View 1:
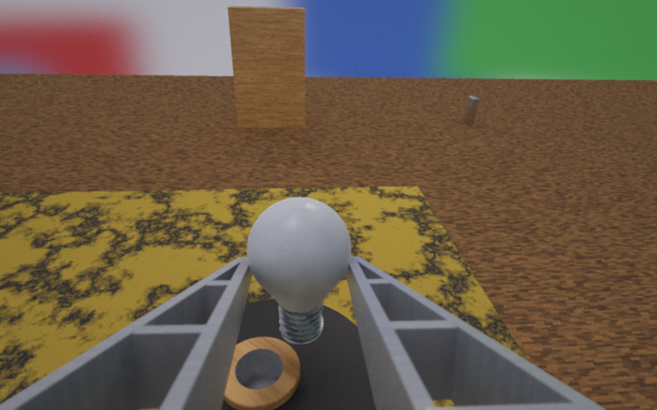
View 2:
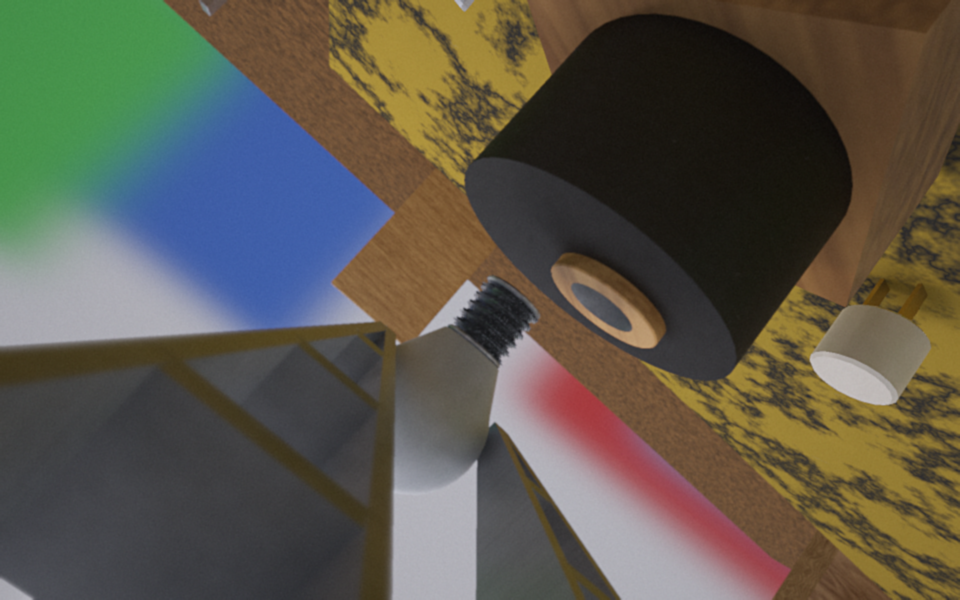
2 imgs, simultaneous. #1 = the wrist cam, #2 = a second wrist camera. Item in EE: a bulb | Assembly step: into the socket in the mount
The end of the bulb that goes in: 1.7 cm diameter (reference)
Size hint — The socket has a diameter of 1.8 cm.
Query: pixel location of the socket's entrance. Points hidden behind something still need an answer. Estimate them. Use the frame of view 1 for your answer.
[259, 368]
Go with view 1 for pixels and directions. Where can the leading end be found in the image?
[301, 329]
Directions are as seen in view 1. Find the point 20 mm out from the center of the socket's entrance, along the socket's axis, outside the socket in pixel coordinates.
[256, 330]
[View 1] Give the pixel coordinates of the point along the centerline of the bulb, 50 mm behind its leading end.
[298, 218]
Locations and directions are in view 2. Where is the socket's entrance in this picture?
[601, 307]
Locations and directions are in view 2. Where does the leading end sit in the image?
[515, 295]
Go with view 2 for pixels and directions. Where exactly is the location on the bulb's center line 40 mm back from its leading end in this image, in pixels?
[410, 423]
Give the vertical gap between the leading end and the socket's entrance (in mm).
10.3 mm
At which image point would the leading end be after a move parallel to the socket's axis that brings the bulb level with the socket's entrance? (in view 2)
[541, 265]
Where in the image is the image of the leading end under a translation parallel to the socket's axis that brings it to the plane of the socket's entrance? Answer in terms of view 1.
[301, 347]
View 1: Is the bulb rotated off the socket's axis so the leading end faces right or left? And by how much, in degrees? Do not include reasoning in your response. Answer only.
right, 1°
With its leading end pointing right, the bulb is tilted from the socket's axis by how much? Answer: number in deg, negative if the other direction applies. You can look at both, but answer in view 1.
1
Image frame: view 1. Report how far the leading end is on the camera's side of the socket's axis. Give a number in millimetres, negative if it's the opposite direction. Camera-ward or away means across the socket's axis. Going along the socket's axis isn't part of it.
-7.7
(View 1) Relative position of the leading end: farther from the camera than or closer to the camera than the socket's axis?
farther
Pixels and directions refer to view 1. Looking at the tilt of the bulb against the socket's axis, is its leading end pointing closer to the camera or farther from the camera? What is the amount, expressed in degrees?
closer, 1°
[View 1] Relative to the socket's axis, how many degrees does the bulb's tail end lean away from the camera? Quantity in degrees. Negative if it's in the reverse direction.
1
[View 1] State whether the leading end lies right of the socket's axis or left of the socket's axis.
right
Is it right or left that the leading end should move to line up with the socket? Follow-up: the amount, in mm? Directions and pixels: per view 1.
left, 16.6 mm
